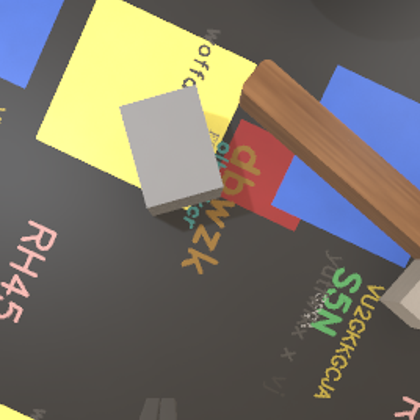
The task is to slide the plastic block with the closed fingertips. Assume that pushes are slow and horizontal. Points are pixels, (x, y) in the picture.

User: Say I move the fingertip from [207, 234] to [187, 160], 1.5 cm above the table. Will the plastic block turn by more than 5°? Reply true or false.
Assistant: true
